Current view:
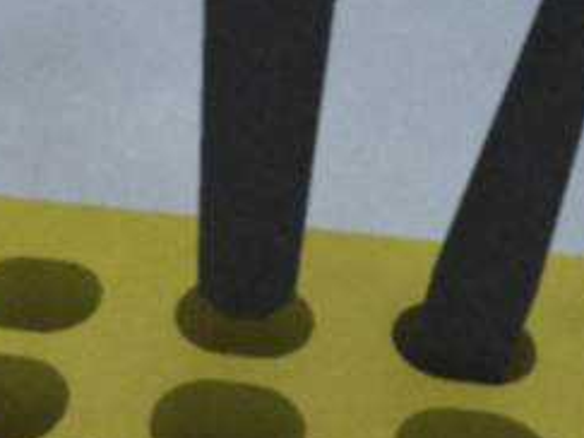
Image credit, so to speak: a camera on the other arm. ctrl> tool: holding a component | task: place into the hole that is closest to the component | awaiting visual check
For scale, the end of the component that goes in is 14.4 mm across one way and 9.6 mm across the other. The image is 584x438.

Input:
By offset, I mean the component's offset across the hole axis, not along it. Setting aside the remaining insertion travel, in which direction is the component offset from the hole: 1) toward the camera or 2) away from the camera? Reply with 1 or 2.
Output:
1
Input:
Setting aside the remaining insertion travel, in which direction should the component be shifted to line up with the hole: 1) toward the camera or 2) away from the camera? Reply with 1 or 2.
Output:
2
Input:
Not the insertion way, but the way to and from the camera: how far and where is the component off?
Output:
1.9 mm too close to the camera
